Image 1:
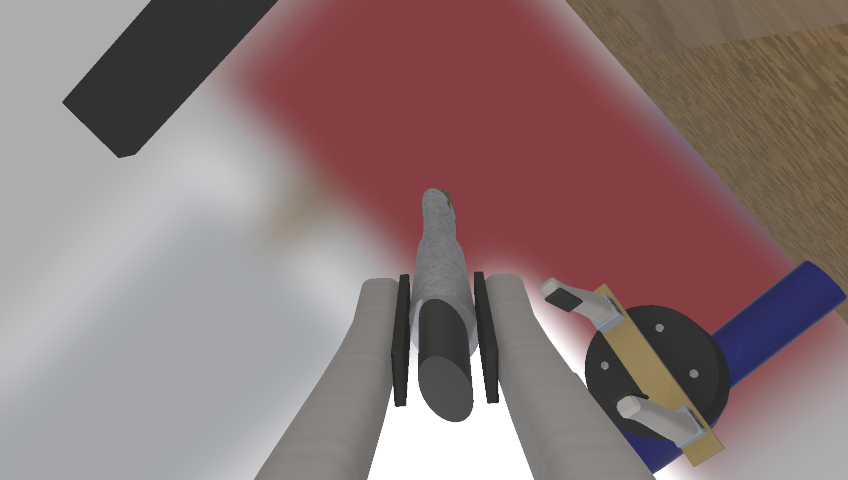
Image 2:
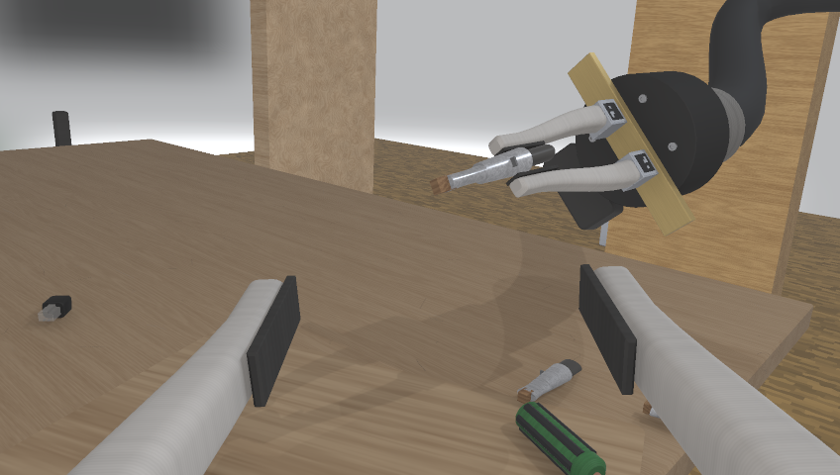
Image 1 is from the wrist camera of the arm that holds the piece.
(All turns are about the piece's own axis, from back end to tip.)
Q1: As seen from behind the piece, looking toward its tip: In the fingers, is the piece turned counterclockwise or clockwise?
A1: Counterclockwise
